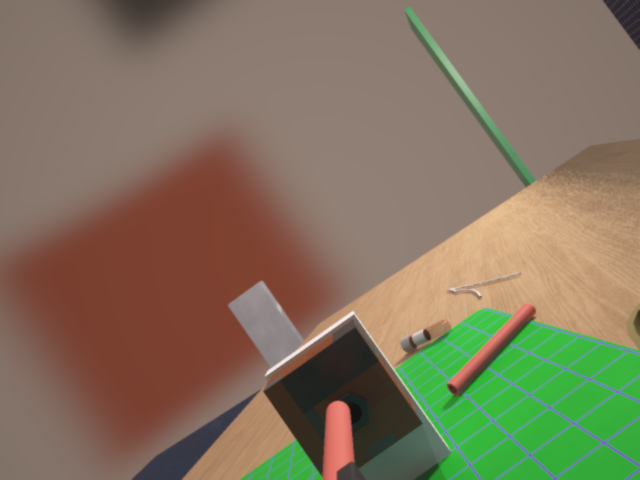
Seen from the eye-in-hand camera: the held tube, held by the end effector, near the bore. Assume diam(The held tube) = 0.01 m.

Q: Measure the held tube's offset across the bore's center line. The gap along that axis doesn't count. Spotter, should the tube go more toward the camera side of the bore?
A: No
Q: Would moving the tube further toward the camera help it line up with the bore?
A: No
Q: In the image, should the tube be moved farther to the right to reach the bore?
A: Yes
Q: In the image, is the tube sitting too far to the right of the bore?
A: No
